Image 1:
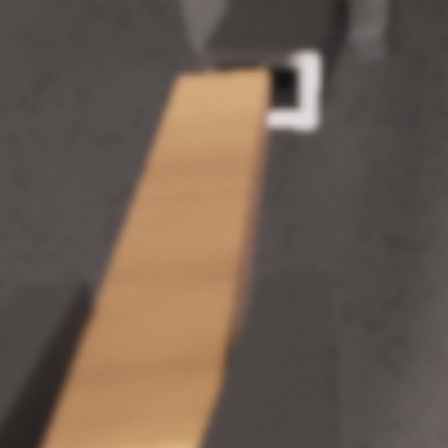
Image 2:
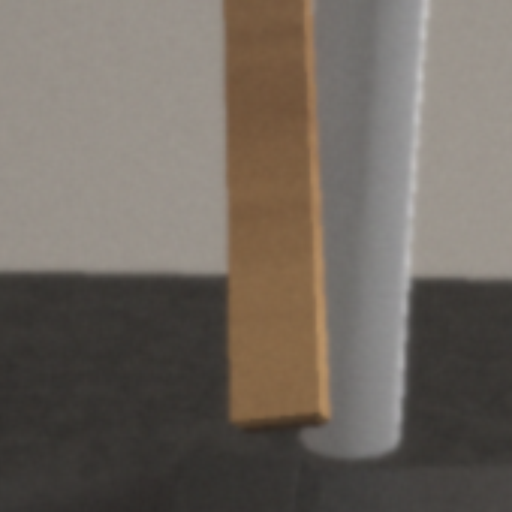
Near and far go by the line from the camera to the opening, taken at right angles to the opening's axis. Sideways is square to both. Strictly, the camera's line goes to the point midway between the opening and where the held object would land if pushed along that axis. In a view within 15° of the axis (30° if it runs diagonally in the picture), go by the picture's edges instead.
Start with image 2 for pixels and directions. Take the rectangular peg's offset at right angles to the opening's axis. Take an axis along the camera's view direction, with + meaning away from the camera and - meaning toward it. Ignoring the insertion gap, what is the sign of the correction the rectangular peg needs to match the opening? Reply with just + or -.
+
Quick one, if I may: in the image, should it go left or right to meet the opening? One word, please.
left
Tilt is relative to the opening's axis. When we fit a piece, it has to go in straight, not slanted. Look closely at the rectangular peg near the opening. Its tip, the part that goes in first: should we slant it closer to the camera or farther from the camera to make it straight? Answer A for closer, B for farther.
A
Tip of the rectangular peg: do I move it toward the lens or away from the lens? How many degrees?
Toward the lens, 6°
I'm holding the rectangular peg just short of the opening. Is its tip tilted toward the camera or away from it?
Away from the camera.
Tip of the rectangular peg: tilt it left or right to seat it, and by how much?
Left by 10°
